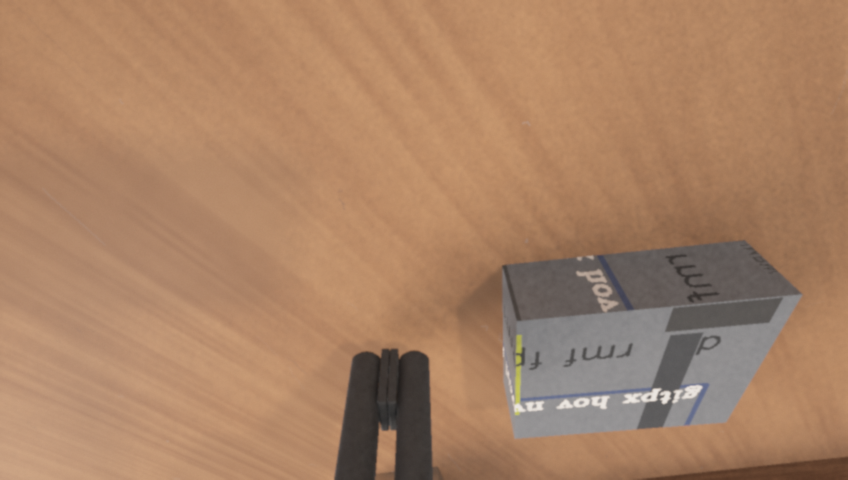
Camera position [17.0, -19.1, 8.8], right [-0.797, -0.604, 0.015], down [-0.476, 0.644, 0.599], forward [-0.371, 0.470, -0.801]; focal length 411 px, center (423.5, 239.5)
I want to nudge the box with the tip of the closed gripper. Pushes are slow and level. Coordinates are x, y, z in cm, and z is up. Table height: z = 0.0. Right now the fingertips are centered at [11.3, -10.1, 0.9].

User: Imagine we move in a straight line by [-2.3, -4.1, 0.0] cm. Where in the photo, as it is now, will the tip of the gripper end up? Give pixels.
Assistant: [540, 318]

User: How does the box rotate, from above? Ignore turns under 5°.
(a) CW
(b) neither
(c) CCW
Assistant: a
